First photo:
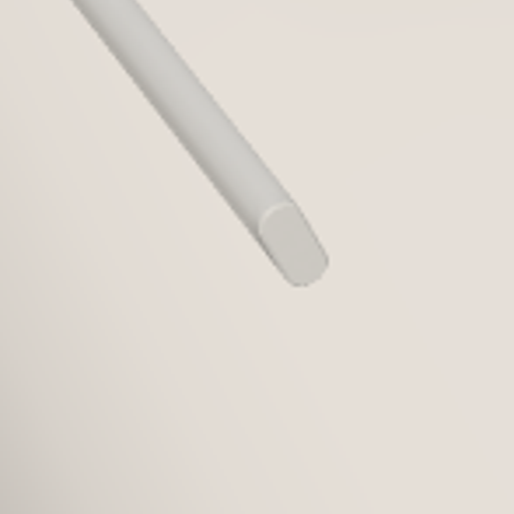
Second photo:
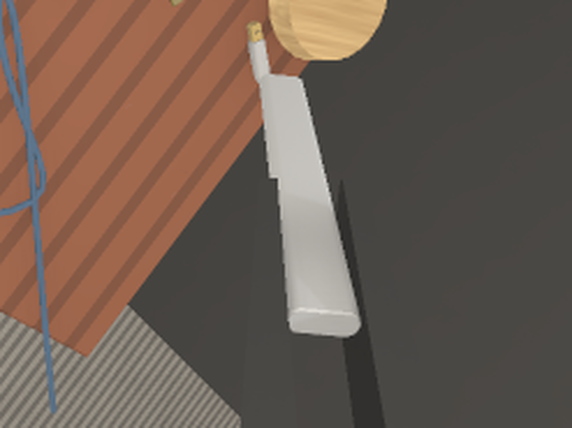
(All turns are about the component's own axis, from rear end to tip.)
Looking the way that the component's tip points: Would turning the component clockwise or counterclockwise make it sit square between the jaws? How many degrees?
6° counterclockwise
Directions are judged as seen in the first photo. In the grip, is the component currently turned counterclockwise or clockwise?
counterclockwise
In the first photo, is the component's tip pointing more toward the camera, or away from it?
toward
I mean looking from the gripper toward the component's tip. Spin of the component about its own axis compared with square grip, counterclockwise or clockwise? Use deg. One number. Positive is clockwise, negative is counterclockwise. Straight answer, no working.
+6
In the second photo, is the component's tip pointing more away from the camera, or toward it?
away
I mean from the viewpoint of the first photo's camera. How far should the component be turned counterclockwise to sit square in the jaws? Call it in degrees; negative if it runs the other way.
-6
